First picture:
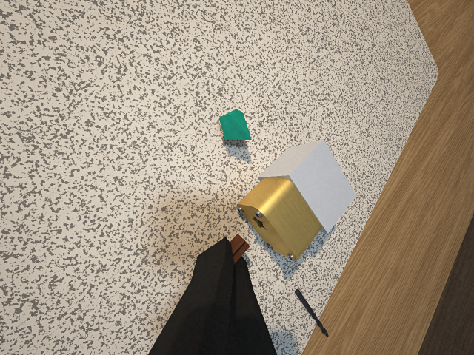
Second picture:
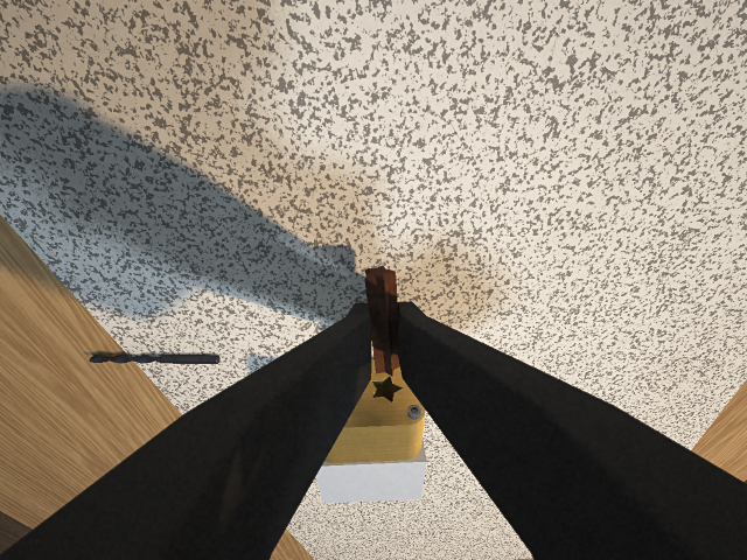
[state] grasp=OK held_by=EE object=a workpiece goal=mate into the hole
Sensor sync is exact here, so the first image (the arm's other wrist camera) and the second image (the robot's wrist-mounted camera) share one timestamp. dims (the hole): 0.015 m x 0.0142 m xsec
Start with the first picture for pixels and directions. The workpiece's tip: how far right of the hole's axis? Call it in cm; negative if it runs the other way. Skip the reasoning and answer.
0.02

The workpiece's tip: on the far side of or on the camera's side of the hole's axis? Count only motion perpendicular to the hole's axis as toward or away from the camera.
Camera's side

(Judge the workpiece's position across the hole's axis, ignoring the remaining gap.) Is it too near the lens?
Yes
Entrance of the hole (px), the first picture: [258, 222]
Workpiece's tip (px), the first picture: [243, 239]
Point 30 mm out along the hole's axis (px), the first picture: [228, 255]
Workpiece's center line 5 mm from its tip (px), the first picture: [238, 245]
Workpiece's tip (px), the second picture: [387, 368]
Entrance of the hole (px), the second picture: [385, 388]
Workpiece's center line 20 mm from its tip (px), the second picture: [384, 331]
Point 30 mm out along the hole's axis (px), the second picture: [385, 343]
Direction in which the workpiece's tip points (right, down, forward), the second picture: [0.09, 0.87, 0.49]
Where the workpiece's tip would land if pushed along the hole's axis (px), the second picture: [387, 390]
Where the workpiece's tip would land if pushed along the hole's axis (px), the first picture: [258, 222]
